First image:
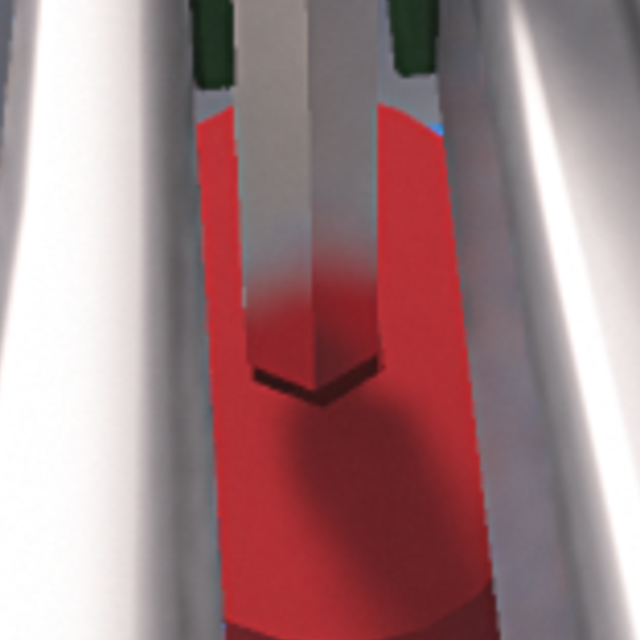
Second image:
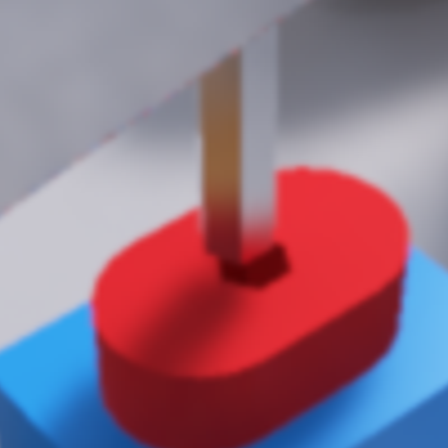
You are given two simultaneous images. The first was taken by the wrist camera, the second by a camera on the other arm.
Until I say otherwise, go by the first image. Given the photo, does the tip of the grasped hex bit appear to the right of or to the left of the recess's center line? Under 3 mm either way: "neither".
neither

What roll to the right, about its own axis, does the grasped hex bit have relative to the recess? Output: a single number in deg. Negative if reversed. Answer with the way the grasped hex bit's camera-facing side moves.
-1.4

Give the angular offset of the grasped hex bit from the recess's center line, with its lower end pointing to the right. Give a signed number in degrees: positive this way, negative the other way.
0.0

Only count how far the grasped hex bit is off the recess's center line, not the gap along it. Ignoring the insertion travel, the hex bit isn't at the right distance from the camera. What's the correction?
Move it farther from the camera.

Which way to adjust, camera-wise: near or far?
Far.

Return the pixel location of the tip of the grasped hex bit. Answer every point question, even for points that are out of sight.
(309, 331)

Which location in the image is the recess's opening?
(315, 343)

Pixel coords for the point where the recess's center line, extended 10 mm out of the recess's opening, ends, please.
(313, 235)

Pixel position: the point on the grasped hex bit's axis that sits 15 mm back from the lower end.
(305, 163)

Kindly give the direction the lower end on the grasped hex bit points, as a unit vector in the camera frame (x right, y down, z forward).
[0.01, 0.73, 0.68]

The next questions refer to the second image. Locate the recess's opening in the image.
(253, 262)

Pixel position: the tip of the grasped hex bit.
(236, 239)

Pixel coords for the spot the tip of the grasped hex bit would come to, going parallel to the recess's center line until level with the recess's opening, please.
(236, 267)

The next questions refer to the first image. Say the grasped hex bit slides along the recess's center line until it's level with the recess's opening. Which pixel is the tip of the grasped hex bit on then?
(310, 373)

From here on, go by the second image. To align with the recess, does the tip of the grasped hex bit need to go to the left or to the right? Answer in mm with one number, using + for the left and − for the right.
-1.8

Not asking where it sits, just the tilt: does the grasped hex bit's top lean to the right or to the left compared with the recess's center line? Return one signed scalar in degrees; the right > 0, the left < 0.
-0.4
